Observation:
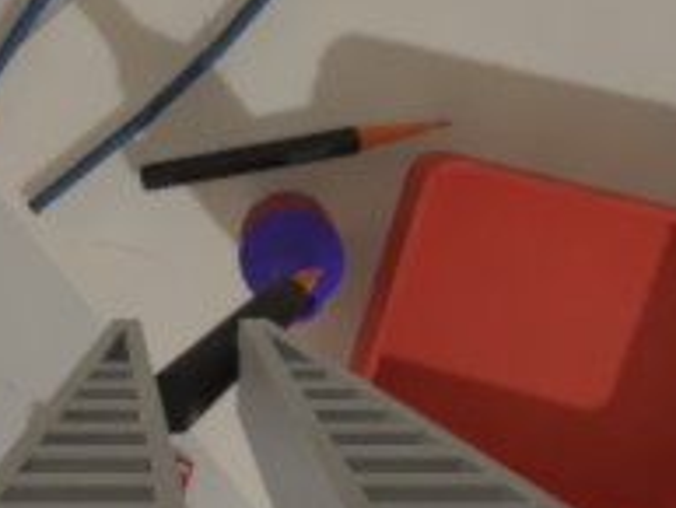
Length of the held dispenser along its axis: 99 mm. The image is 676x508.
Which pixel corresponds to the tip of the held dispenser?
[317, 270]
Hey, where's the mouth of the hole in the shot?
[298, 301]
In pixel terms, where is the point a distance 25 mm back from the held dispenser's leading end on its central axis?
[291, 294]
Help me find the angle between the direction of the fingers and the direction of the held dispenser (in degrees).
27
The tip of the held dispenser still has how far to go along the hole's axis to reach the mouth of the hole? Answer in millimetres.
Can't tell exactly when looking along the axis: probably 6 to 32 mm. A side view would help.
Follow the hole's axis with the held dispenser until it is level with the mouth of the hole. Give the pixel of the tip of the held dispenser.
[315, 261]
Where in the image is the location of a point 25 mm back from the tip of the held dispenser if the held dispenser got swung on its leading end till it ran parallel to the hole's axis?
[324, 295]
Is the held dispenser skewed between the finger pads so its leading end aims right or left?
right
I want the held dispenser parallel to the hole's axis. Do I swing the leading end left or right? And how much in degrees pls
16° left
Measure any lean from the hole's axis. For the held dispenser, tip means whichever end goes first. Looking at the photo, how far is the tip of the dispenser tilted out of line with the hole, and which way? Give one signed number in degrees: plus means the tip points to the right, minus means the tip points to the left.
16°
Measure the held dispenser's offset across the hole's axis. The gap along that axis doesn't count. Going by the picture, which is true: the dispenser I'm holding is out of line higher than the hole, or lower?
higher
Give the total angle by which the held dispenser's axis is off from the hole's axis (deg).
16
